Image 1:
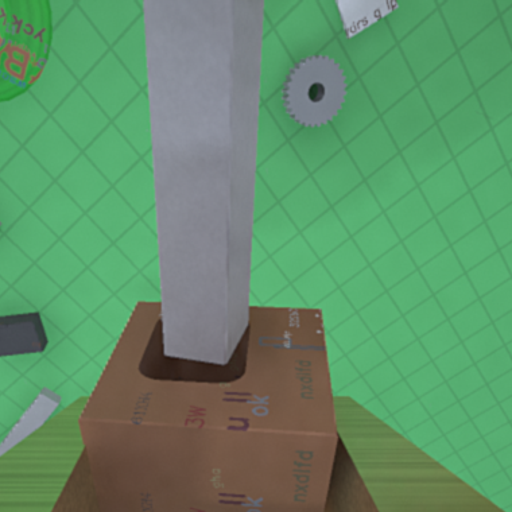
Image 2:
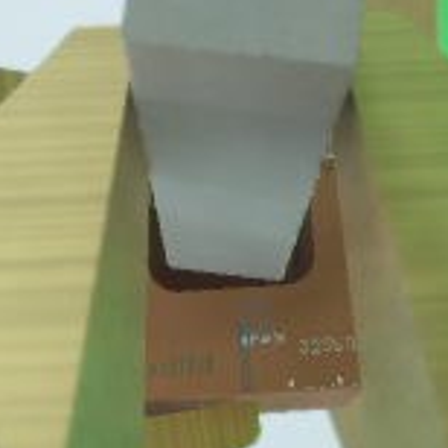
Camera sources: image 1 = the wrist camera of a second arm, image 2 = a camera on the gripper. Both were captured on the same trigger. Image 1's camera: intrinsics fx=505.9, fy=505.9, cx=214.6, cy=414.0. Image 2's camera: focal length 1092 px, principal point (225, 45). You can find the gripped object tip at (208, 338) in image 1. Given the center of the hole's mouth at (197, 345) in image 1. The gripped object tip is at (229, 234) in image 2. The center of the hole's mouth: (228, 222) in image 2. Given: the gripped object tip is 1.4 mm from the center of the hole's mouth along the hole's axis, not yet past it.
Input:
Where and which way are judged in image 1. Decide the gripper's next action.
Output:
Twist the gripped object 11° counterclockwise, as seen from its tail end. Then push it straight in.
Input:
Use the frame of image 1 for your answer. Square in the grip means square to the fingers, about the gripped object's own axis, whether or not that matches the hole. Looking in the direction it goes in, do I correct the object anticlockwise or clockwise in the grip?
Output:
anticlockwise
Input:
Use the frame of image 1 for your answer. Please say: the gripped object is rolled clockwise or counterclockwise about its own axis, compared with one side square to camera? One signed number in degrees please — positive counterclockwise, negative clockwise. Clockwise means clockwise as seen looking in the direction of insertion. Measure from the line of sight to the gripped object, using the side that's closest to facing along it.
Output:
-17
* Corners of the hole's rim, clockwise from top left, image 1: (160, 312), (251, 316), (244, 384), (133, 378)
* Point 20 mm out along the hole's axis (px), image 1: (193, 225)
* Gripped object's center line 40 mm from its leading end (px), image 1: (207, 42)
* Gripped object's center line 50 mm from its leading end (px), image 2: (237, 113)
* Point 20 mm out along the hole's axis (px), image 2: (224, 183)
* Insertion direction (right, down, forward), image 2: [0.02, 0.38, 0.93]
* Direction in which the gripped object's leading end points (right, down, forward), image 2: [-0.01, 0.37, 0.93]
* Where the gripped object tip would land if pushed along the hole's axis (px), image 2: (230, 236)
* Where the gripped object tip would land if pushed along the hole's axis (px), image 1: (208, 345)
